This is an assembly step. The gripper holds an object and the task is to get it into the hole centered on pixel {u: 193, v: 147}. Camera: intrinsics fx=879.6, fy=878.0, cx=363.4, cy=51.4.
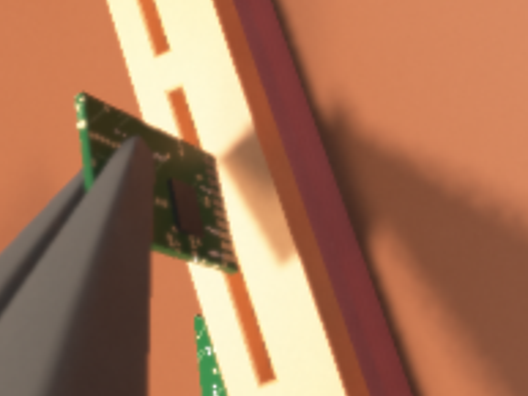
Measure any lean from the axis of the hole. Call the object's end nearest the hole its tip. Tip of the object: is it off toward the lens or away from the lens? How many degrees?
Toward the lens, 13°

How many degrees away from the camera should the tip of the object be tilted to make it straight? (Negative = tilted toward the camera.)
13°

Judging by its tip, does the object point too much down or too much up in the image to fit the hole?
down

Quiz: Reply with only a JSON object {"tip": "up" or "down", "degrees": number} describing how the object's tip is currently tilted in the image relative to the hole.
{"tip": "down", "degrees": 14}

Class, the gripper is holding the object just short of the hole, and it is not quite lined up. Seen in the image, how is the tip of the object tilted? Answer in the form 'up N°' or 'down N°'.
down 14°

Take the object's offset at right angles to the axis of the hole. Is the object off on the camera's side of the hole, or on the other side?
the camera's side

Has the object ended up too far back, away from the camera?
No

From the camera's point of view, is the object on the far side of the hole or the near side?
The near side

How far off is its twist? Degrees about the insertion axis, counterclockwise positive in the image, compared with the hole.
+3

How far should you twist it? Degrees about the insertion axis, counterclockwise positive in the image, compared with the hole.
-3

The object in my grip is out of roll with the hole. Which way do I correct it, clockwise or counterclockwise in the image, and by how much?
Clockwise, by 3°.

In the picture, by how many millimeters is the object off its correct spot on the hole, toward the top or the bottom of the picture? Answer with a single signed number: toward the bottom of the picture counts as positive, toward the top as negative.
+11.3 mm

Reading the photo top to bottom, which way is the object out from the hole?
Toward the bottom

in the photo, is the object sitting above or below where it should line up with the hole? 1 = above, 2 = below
2
